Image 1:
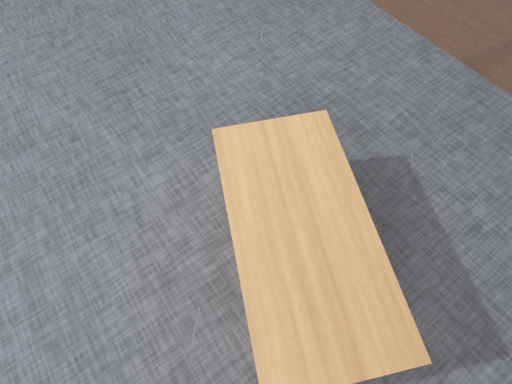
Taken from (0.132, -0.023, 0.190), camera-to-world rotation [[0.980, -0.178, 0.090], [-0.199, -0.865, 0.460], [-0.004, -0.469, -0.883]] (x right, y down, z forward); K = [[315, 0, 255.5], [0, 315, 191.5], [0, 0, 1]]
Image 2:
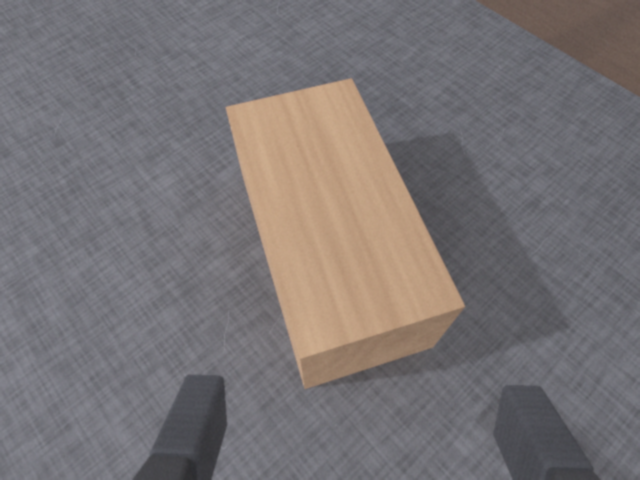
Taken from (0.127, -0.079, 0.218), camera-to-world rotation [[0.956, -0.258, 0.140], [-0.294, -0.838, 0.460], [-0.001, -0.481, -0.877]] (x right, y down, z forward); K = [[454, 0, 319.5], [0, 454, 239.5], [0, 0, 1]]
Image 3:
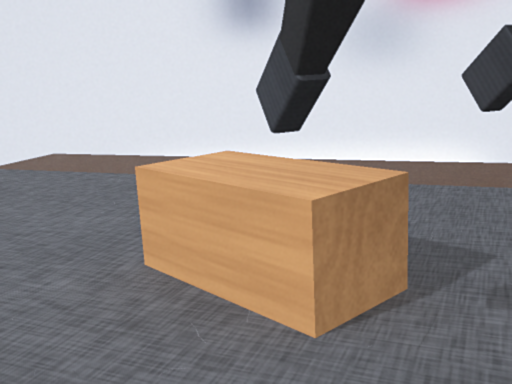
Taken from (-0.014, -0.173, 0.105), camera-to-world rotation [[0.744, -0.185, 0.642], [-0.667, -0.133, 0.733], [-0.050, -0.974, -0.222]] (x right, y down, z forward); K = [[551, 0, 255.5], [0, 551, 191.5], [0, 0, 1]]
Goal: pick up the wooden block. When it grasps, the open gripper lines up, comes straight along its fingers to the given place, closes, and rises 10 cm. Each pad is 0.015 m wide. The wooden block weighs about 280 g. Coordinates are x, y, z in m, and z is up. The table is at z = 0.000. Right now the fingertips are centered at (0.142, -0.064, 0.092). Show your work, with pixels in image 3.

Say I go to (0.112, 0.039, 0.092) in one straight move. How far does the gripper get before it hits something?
Path of the gripper's tip: (387, 100) to (148, 103)
Height above the table: 0.092 m to 0.092 m
Nothing is in the way.
Answer: All the way
